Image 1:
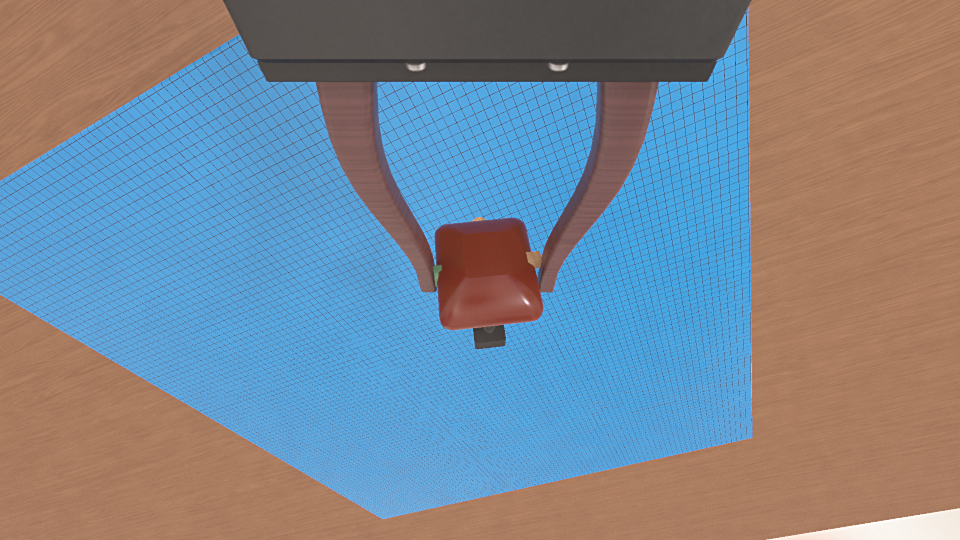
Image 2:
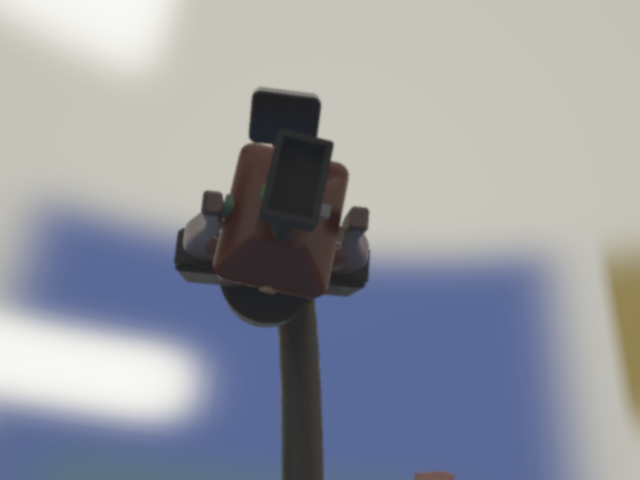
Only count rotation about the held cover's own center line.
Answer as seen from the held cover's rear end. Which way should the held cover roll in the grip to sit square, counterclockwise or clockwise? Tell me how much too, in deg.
clockwise, 6.7 degrees
